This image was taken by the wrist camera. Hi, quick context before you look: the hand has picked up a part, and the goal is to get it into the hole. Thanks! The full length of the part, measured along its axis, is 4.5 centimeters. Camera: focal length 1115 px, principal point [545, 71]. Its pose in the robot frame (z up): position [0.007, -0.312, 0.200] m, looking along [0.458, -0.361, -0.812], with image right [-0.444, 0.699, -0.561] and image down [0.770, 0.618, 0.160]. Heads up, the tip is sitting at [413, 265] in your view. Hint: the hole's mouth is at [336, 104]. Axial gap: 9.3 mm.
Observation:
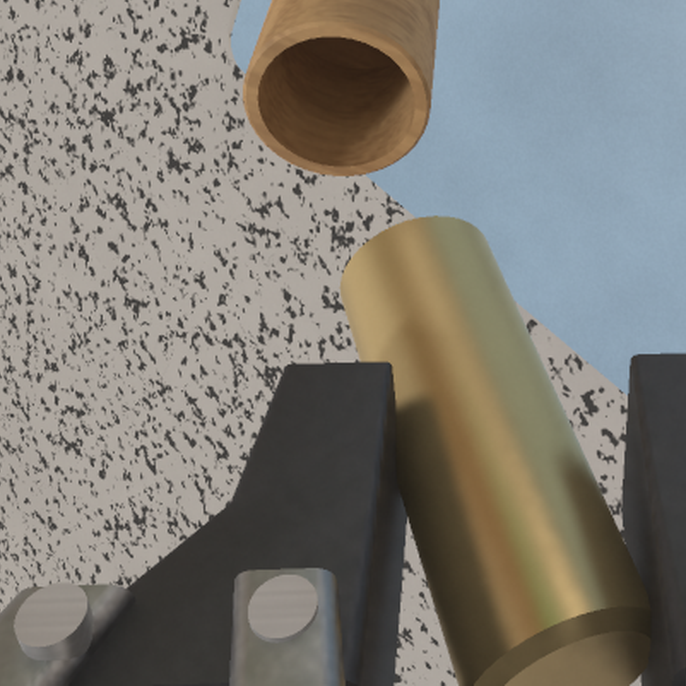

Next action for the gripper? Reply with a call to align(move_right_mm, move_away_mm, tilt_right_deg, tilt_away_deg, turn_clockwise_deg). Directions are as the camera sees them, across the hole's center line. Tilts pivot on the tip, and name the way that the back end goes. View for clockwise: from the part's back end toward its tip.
align(-10.4, -12.8, -20, -3, 0)
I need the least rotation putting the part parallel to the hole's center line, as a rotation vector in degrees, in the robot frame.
[20, 2, -2]
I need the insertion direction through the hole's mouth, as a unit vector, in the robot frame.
[0.00, -0.66, -0.75]
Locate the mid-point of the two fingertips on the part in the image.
[513, 442]
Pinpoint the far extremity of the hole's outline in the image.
[329, 165]
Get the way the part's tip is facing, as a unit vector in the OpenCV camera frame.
[-0.36, -0.59, 0.73]
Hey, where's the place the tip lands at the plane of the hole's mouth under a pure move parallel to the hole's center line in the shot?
[418, 209]
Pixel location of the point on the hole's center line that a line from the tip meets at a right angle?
[325, 155]
